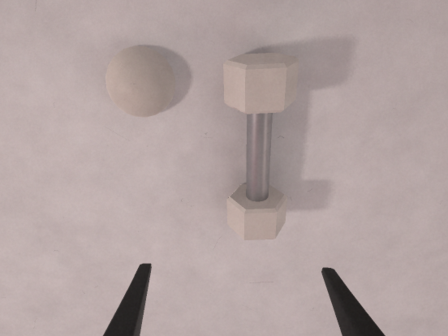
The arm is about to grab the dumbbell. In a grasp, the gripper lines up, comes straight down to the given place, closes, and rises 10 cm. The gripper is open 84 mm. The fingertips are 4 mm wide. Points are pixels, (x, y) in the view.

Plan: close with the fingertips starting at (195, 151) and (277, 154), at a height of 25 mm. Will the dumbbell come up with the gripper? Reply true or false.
true
